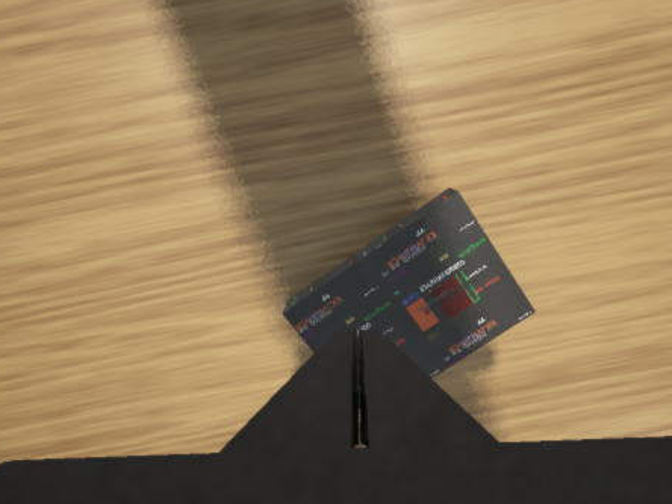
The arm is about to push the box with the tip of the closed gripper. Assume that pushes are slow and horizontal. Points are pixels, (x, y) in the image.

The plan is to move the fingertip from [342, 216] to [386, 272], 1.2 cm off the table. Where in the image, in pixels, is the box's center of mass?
[407, 305]

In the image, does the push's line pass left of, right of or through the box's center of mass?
Through it

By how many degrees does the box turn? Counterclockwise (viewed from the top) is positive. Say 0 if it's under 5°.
0
